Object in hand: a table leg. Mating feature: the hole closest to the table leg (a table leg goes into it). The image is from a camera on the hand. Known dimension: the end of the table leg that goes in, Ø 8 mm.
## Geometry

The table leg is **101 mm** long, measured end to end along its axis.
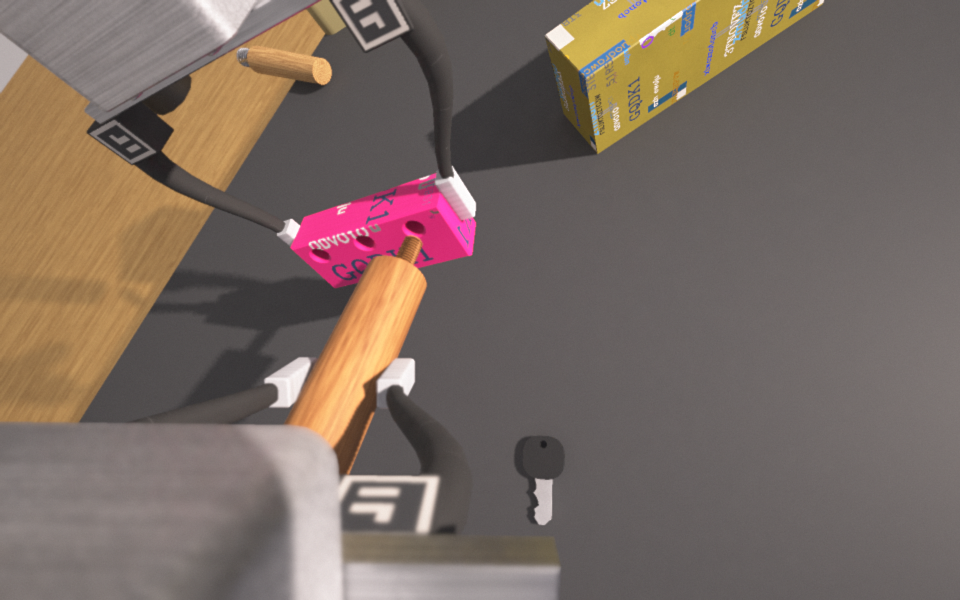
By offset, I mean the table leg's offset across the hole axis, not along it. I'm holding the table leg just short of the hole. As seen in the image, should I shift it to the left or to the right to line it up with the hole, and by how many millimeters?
To the left, 1 mm
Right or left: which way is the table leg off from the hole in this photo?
It's off to the right.
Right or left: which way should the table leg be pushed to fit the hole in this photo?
It should be pushed to the left.
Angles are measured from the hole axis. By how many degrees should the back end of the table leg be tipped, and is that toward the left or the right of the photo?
9°, toward the right.
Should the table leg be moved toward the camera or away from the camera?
away from the camera
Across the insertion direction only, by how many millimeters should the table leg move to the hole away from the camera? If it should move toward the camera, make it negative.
+2 mm
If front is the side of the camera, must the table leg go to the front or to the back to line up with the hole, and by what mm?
To the back, 2 mm.
